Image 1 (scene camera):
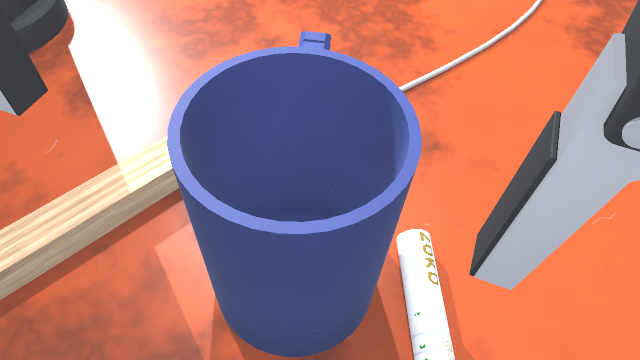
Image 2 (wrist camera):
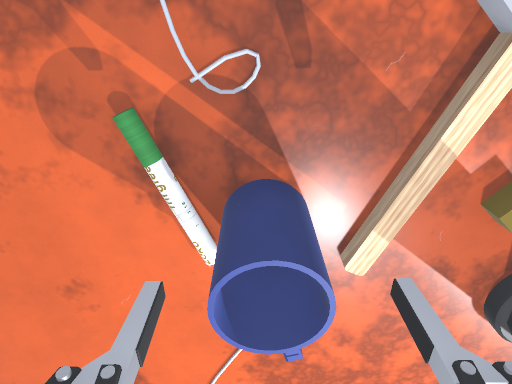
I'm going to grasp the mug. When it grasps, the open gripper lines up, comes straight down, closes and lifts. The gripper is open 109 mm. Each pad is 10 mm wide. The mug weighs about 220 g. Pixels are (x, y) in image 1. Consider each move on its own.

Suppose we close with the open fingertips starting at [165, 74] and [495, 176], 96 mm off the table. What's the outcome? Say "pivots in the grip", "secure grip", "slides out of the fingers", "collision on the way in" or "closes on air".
secure grip

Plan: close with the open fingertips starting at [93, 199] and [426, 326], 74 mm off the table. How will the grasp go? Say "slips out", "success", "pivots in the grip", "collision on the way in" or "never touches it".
slips out

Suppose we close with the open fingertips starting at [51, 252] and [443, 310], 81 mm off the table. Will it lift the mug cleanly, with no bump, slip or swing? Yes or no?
No

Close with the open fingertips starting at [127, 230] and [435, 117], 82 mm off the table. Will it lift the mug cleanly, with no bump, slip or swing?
Yes.
